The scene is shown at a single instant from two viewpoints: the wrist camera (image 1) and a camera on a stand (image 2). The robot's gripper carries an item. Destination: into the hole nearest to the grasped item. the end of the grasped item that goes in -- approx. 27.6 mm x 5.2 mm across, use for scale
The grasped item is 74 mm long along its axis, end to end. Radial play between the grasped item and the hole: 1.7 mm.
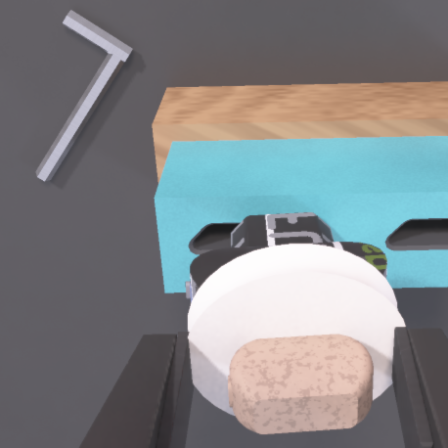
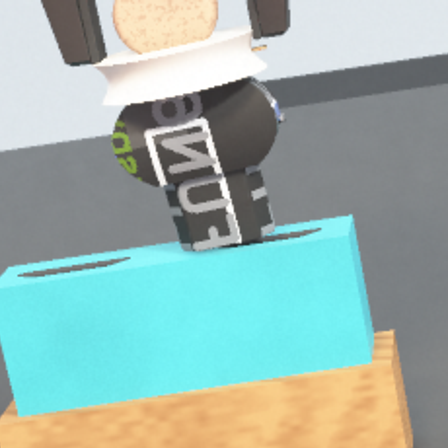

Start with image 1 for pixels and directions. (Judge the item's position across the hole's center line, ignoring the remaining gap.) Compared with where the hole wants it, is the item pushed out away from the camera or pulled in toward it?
Pulled in
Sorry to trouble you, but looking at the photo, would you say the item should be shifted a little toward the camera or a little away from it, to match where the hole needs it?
away
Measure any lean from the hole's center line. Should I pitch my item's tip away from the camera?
No.
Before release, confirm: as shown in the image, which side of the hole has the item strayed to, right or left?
Right
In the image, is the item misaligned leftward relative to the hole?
No
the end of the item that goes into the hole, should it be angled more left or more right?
right
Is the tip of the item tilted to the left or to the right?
The tip is tilted to the left.
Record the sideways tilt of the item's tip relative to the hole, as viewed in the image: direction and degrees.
Left, 4°
